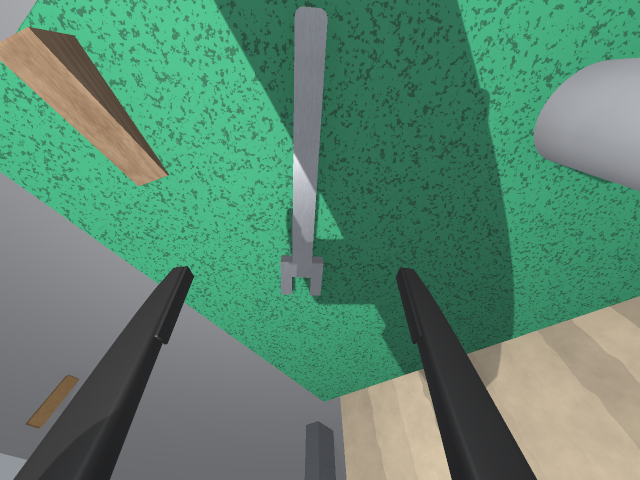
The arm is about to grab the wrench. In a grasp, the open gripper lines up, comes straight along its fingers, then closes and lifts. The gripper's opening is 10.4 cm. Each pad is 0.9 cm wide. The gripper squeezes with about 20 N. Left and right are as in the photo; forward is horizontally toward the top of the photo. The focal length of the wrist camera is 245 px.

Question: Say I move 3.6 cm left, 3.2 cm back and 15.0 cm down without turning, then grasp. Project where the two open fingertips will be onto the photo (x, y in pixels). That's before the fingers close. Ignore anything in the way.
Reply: (224, 204) and (320, 205)

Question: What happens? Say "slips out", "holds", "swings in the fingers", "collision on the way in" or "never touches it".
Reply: holds
